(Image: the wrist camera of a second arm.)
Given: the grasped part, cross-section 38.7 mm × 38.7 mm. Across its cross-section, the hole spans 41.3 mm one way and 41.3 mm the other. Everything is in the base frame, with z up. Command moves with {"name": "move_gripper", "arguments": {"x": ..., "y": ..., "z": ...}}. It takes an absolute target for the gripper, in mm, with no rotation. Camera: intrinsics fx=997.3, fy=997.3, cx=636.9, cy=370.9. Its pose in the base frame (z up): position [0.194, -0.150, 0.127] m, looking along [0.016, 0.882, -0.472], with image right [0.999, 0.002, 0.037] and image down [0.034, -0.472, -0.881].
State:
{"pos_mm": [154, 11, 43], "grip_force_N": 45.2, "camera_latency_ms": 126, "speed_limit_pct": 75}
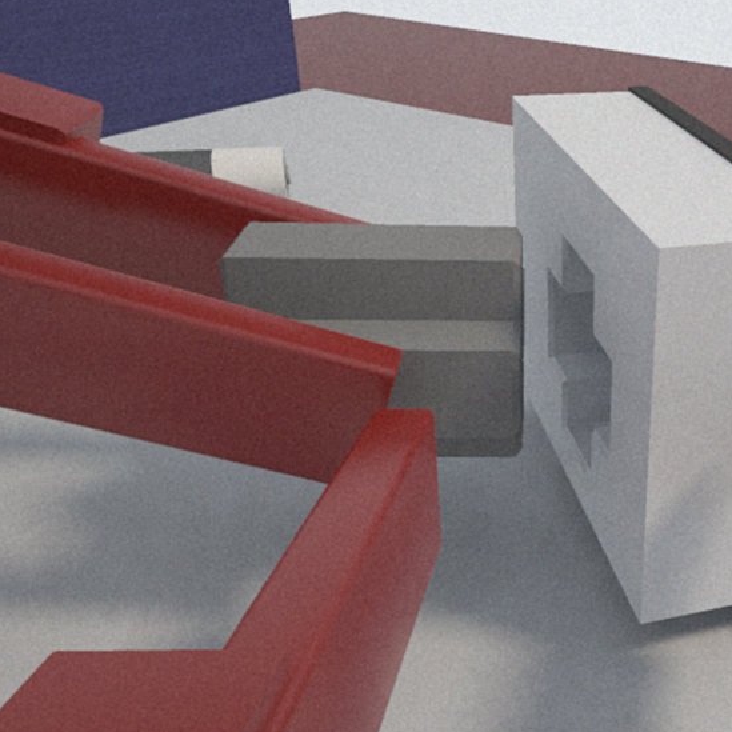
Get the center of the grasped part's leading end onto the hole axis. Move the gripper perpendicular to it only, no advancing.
{"name": "move_gripper", "arguments": {"x": 153, "y": 13, "z": 37}}

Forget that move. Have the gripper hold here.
{"name": "move_gripper", "arguments": {"x": 154, "y": 11, "z": 43}}
